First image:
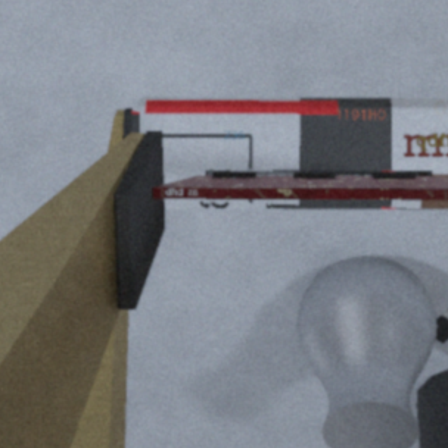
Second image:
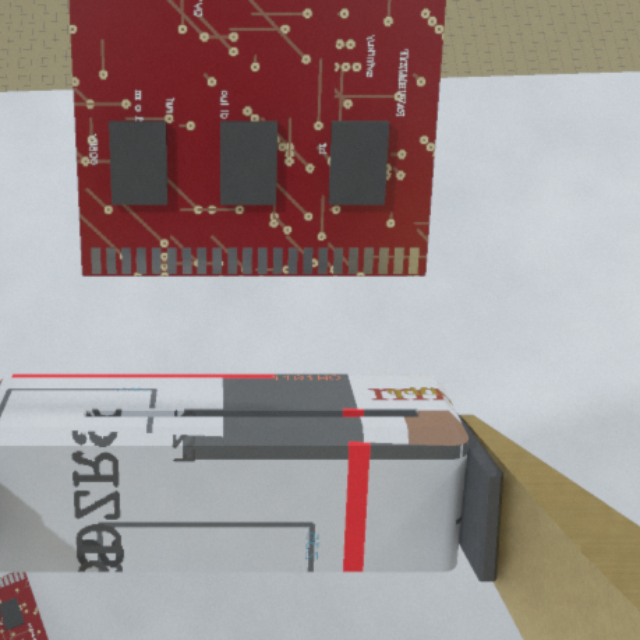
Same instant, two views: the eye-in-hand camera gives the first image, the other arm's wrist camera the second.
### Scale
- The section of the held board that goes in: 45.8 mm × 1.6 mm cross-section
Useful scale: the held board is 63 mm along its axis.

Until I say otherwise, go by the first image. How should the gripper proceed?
It's lined up and straight, so push it straight in.

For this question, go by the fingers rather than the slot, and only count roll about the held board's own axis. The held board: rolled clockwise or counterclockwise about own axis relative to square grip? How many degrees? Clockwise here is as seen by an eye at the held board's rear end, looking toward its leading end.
0°
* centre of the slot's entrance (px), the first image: x=318, y=176
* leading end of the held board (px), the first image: x=319, y=179
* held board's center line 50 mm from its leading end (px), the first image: x=319, y=190
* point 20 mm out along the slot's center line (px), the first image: x=319, y=179
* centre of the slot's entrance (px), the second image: x=251, y=412
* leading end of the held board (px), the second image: x=253, y=275
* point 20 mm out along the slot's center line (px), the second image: x=253, y=275
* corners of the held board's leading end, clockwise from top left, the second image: x=85, y=273, x=421, y=273, x=423, y=276, x=84, y=276
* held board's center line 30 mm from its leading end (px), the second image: x=256, y=41
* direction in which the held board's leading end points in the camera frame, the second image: [0.00, 0.93, 0.38]
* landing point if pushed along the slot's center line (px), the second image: x=251, y=412
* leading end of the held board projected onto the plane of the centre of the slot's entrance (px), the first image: x=318, y=176

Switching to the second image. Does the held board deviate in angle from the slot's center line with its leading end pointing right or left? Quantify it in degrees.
0°
